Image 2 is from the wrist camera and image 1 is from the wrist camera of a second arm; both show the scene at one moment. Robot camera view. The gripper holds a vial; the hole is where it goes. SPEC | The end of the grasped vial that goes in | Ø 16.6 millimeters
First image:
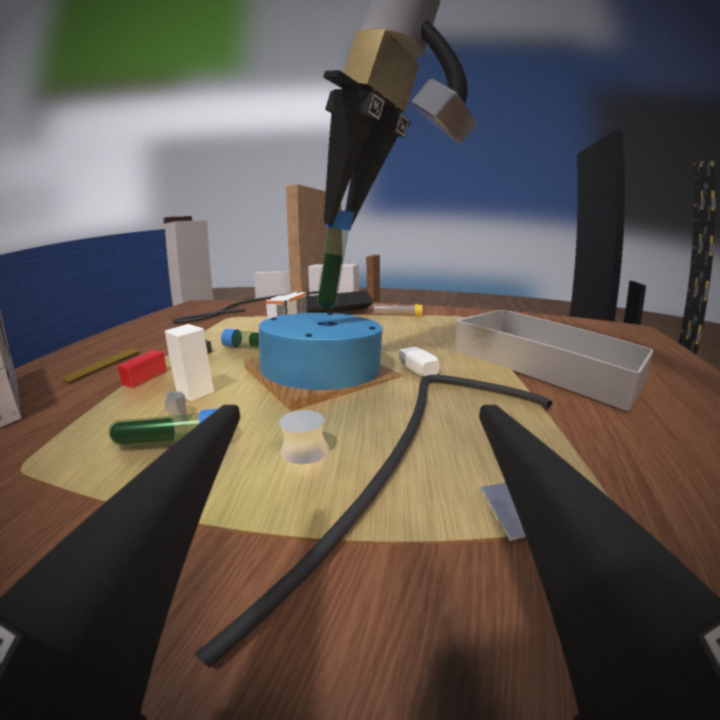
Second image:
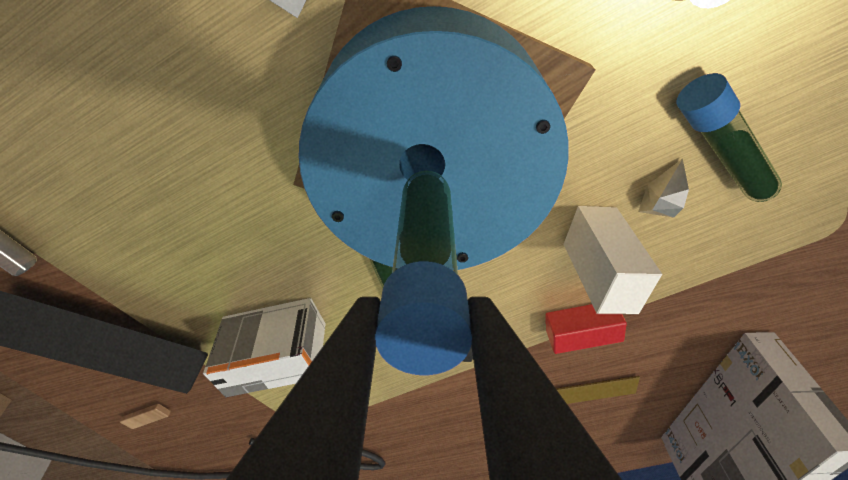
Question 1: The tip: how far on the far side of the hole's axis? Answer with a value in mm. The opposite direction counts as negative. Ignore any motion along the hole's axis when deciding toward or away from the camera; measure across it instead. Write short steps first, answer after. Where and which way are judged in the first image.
The first image: tip at (325, 308), hole at (327, 323)
The second image: tip at (426, 185), hole at (422, 165)
Let g be the gap along the axis, d the offset away from the first image's camera, and s the offset to the right in the first image
s ≈ -1.8 mm
In the first image it looks 12.8 mm out along the axis: 0.98 g + 0.21 d = 12.8
In the second image it looks 1.6 mm across the axis (right is positive): -0.8 d - 0.6 s = 1.6
Solving: g = 13.2 mm, d = -0.6 mm
So: -0.6

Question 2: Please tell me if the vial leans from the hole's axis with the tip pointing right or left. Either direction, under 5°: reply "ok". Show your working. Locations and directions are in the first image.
Tip at (325, 308)
50 mm back along its center line: (335, 248)
If it were straight, that would be at (327, 247)
The difference has a component of 7.3 px right
At about 1.25 px/mm, that's 7.3 / 1.25 = 5.8 mm
Its back end leans asin(5.8 / 50) = 7° that way, so its tip points left
So: Left

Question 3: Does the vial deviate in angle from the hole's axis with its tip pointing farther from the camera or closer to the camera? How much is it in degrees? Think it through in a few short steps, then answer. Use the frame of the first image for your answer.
If it were straight, the vial would be seen about 80° from end-on
It's seen about 76° from end-on
Its back end leans 80 - 76 = 4° closer to the camera, so its tip points farther from the camera
So: 4° farther

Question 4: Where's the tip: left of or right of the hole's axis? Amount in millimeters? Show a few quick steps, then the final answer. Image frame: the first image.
Tip at (325, 308), hole at (327, 323)
Gap along the axis ≈ 13.2 mm
Pushed straight in, it lands at (325, 323)
Its miss has a component of 2.1 px left
Scale that way ≈ 1.2 px/mm
Offset = 2.1 / 1.2 = 1.8 mm
So: 1.8 mm left
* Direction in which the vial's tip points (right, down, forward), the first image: [-0.17, 0.92, 0.36]
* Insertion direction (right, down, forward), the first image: [-0.05, 0.95, 0.31]
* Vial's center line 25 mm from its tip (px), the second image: (426, 217)
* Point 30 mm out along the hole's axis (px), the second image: (422, 209)
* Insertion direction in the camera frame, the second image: [0.00, -0.61, 0.79]
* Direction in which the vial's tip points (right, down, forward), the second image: [0.01, -0.50, 0.87]
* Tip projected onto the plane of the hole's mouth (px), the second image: (426, 167)

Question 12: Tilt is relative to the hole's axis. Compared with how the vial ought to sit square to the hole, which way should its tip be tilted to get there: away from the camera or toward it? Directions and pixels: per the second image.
Toward it
